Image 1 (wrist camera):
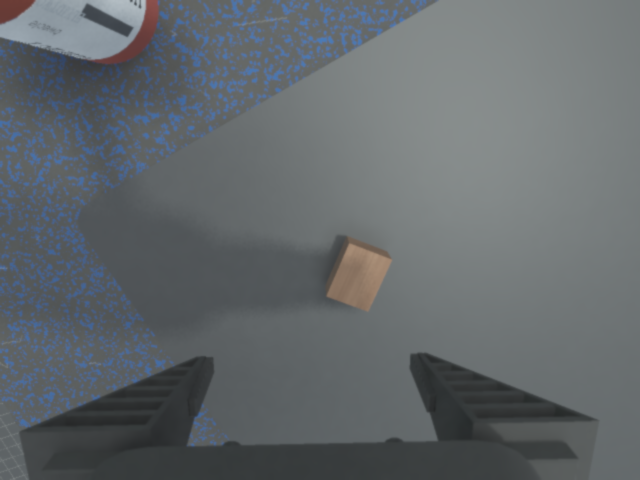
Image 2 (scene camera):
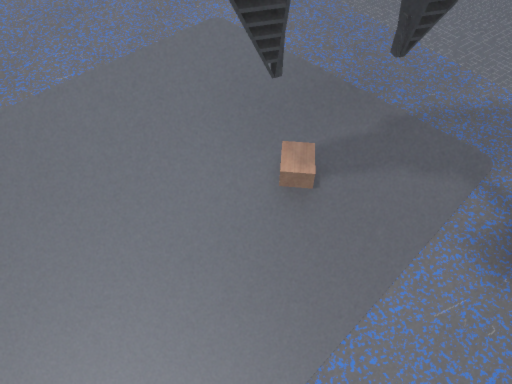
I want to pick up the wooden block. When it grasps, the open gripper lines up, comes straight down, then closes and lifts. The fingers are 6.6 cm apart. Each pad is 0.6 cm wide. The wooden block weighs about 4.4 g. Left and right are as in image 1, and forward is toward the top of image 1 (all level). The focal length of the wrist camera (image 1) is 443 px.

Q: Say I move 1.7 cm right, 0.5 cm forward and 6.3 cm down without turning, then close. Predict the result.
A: It's held firmly, and lifts cleanly.

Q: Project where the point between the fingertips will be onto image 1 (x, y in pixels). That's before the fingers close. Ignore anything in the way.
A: (347, 281)

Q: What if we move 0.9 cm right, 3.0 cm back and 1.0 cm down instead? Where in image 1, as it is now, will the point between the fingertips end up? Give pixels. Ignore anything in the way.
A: (336, 419)

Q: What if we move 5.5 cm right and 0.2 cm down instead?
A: (473, 358)

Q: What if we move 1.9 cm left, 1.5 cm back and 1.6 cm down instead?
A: (261, 376)

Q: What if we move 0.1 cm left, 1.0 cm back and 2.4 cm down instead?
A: (308, 353)

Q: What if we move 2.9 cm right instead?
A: (398, 361)

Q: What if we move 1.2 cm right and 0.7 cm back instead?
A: (345, 381)

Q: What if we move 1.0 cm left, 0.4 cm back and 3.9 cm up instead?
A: (274, 457)

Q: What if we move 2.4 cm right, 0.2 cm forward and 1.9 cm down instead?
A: (374, 329)
